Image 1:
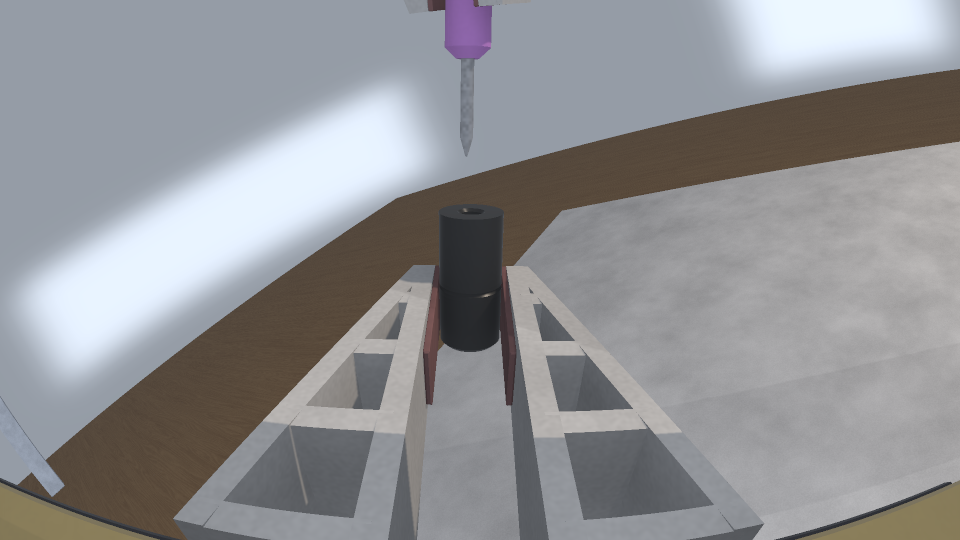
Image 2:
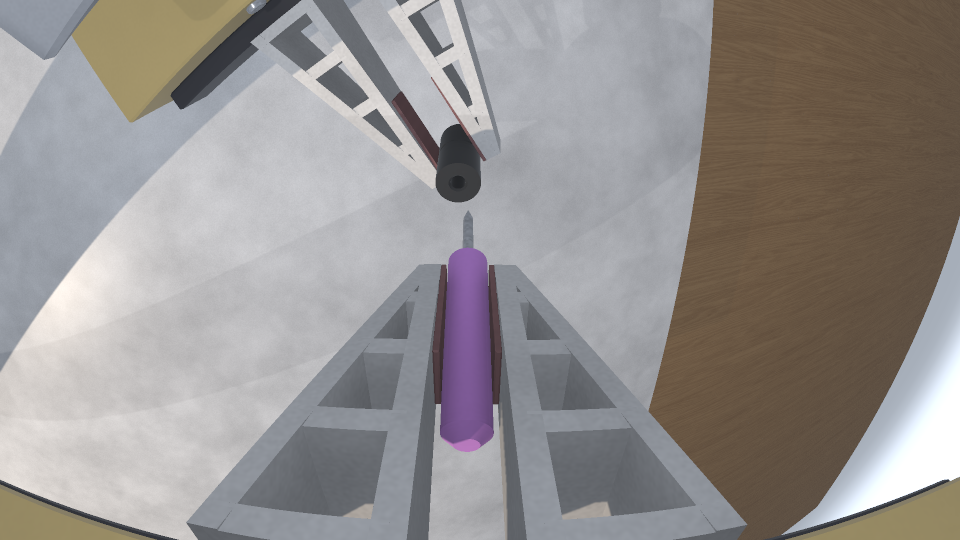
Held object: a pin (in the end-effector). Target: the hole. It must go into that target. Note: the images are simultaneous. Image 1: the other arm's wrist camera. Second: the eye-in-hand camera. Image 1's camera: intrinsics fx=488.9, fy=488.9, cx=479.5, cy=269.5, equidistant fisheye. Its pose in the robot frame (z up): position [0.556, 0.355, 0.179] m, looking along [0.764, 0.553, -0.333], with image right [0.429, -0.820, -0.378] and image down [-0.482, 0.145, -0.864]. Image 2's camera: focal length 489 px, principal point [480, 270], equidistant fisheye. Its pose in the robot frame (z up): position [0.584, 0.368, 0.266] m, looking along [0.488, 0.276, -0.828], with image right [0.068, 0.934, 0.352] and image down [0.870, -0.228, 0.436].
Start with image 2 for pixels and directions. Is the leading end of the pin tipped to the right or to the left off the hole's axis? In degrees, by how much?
0°
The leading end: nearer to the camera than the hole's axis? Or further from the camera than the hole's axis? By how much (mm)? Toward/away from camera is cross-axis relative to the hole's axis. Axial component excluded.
further, 2.1 mm
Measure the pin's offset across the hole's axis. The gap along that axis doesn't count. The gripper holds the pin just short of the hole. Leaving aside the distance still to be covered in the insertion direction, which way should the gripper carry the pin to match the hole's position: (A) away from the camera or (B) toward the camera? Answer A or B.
B
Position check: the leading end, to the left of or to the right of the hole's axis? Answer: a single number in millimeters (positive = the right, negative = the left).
2.5
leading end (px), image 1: [466, 156]
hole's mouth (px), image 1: [471, 211]
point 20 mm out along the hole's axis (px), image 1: [473, 89]
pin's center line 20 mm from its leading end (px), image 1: [468, 37]
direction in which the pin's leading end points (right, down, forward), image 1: [-0.02, 0.94, 0.35]
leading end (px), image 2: [468, 211]
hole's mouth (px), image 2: [458, 183]
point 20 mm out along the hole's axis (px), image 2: [455, 232]
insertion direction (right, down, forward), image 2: [-0.01, -0.64, 0.76]
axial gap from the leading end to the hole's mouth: 8.7 mm
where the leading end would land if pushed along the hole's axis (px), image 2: [468, 191]
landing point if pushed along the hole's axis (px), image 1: [465, 206]
